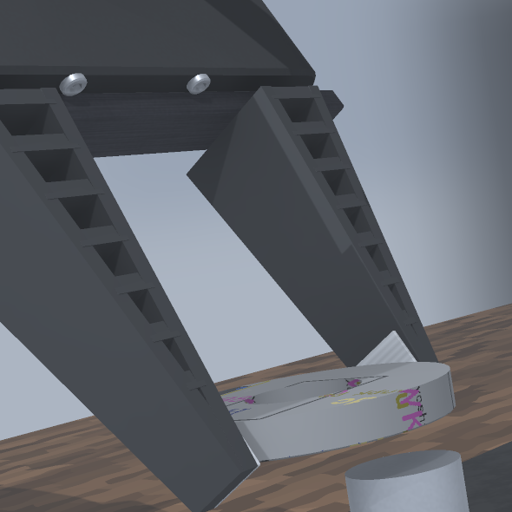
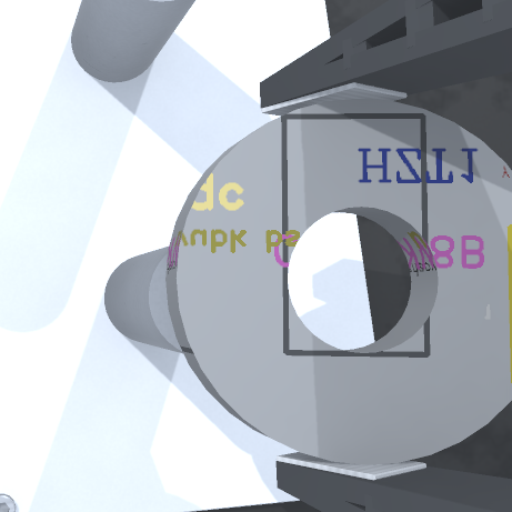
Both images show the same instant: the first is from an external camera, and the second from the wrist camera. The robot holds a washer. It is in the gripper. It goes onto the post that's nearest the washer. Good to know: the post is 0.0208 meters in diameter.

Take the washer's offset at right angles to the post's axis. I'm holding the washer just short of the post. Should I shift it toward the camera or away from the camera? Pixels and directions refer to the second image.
I should shift it toward the camera.
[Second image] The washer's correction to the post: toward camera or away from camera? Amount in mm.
Toward camera, 18 mm.
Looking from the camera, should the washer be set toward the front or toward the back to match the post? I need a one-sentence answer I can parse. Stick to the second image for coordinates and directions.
It should be set toward the front.
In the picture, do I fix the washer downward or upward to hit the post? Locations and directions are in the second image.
Fix it downward in the picture.
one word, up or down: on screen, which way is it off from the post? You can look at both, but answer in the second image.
up
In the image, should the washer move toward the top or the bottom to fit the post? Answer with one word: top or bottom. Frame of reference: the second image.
bottom
